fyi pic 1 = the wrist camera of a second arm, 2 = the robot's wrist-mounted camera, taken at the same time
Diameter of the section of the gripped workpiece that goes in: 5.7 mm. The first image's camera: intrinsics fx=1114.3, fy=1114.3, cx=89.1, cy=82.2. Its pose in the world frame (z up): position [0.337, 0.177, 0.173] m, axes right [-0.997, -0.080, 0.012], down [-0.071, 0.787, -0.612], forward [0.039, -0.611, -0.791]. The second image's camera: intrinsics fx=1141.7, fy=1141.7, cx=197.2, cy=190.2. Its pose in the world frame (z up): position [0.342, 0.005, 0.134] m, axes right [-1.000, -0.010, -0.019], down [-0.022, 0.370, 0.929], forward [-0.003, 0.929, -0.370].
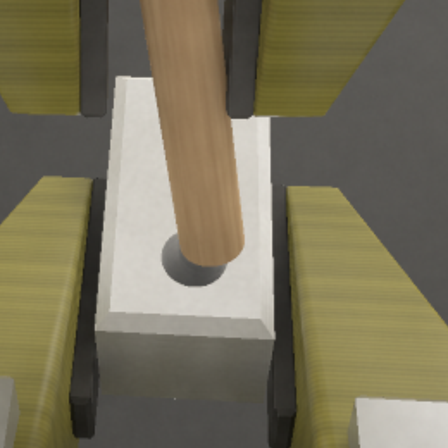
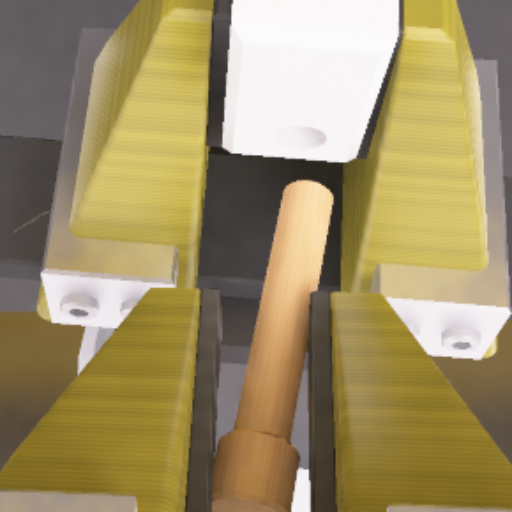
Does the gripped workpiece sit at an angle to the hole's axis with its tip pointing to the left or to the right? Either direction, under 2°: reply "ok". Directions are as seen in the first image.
Right

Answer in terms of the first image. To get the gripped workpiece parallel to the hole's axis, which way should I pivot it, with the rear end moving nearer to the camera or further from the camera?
Nearer

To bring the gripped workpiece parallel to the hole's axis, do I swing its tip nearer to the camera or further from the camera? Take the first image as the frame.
Further

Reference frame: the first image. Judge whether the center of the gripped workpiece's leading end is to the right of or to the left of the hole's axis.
Right

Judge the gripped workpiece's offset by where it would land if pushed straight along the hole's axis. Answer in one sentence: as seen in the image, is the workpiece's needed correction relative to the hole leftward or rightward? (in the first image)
Its needed correction is leftward.

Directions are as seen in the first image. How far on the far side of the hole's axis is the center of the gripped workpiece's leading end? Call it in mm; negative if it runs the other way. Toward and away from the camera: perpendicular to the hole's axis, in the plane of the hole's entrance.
-2

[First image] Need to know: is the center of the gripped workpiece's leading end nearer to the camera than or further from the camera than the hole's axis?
Nearer
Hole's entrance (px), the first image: (194, 257)
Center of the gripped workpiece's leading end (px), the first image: (212, 245)
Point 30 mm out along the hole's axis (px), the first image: (202, 53)
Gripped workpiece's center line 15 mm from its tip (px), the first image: (194, 115)
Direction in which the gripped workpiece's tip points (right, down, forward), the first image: [0.16, 0.79, 0.60]
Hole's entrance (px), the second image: (300, 137)
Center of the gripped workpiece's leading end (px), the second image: (308, 193)
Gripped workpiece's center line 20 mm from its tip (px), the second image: (279, 344)
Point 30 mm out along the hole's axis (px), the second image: (285, 395)
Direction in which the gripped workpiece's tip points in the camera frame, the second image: [0.21, -0.79, 0.58]
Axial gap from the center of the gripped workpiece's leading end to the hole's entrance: 6 mm
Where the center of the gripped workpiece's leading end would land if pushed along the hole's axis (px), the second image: (311, 146)
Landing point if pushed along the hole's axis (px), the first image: (210, 277)

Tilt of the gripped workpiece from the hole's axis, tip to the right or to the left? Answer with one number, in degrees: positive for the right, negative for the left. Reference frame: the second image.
6
